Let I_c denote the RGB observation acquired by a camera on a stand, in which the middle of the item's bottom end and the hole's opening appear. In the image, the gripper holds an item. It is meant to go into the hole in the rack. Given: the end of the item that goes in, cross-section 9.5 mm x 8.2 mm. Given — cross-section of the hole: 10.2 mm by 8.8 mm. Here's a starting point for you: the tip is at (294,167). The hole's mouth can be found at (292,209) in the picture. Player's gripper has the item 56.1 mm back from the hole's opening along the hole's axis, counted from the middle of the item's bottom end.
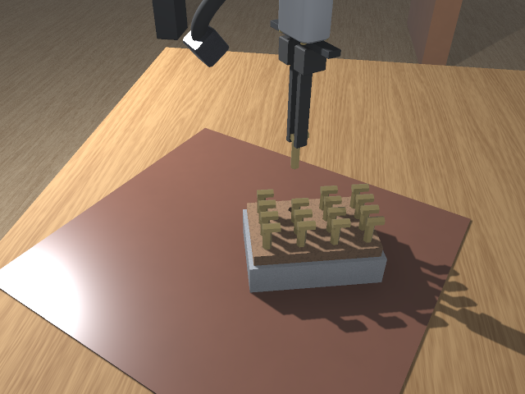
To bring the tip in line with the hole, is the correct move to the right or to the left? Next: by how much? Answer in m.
0.001 m right
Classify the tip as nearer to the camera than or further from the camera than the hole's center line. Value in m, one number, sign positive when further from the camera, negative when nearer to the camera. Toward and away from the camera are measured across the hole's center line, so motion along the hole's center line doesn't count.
+0.002
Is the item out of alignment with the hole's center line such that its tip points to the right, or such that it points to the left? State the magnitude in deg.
0 deg
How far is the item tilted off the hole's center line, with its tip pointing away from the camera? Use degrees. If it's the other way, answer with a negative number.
0
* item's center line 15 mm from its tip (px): (295,155)
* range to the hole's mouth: 52.2 cm
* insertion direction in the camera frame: [-0.01, 0.79, 0.61]
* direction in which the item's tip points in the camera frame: [-0.01, 0.79, 0.61]
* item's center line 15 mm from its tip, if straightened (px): (295,155)
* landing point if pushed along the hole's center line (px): (292,208)
